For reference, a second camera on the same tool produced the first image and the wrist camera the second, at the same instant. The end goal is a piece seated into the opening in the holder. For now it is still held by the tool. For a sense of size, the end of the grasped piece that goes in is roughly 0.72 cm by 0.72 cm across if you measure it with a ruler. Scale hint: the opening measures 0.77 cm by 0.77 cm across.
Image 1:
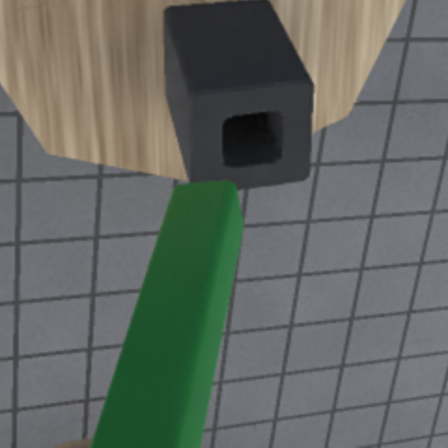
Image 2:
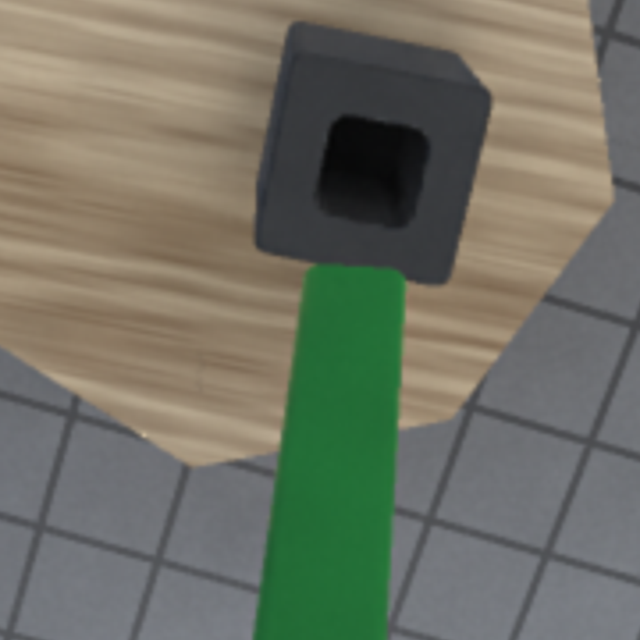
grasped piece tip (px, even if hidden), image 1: [208, 206]
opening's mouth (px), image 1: [253, 140]
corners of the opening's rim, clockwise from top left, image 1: [222, 117], [284, 110], [282, 161], [222, 169]
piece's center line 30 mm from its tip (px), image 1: [152, 426]
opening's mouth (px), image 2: [372, 172]
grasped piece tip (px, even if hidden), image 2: [353, 307]
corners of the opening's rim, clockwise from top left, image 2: [332, 111], [433, 131], [410, 232], [311, 212]
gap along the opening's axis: 12 mm
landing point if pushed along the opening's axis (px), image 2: [346, 268]
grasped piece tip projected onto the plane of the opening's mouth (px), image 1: [191, 146]
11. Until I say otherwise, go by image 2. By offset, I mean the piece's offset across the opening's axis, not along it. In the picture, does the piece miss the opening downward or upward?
It misses downward in the picture.
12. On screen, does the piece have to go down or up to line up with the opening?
Up
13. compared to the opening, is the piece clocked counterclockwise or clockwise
counterclockwise
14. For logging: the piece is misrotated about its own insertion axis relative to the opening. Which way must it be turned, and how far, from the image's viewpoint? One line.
clockwise 10 degrees
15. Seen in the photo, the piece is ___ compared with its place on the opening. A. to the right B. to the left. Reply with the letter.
B
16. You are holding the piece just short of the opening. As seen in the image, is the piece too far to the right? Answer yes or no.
No
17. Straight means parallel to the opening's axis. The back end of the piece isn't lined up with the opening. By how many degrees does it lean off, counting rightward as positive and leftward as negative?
-5°
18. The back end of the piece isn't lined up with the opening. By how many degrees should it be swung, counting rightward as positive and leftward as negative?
+5°
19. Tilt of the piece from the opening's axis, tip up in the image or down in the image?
up
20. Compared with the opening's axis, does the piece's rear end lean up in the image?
no
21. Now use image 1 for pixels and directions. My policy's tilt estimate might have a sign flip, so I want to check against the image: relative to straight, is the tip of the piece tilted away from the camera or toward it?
The tip is tilted away from the camera.
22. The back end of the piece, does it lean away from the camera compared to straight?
No
